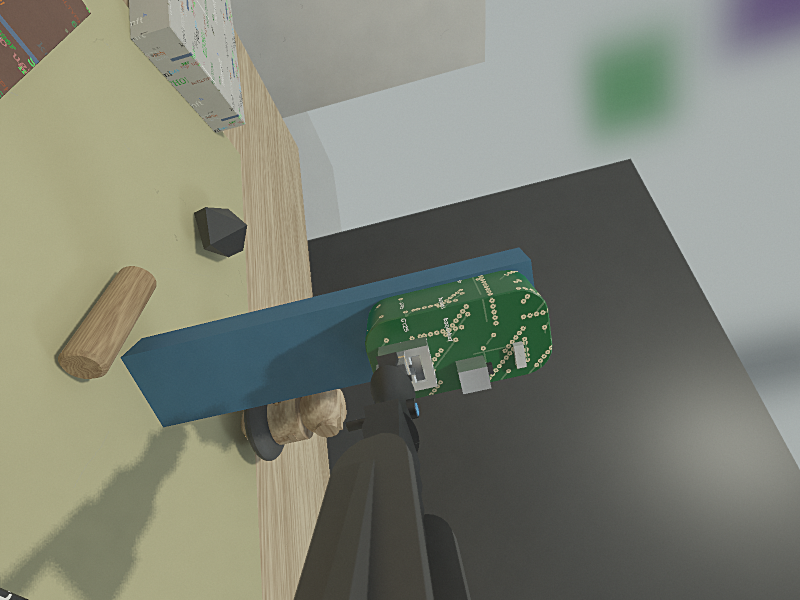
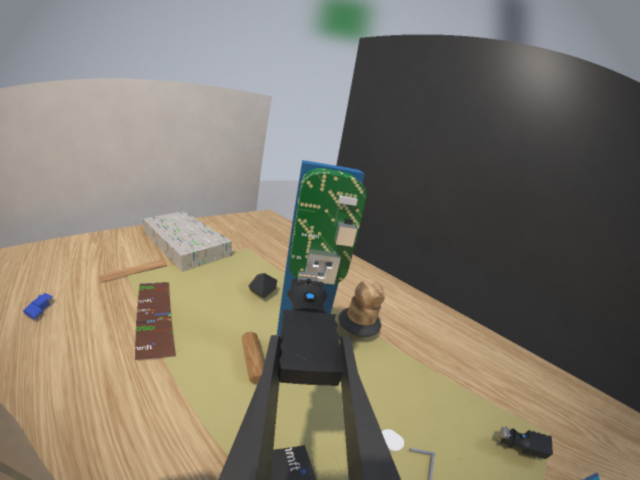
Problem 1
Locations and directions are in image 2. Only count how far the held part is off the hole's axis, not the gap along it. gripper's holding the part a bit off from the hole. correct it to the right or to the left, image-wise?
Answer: to the right

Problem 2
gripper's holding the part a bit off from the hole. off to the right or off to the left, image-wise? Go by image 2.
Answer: to the left

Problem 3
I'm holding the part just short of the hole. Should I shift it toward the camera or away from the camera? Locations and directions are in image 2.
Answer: I should shift it toward the camera.

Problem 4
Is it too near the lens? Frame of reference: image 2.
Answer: No

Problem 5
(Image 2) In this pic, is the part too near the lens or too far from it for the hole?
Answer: Too far
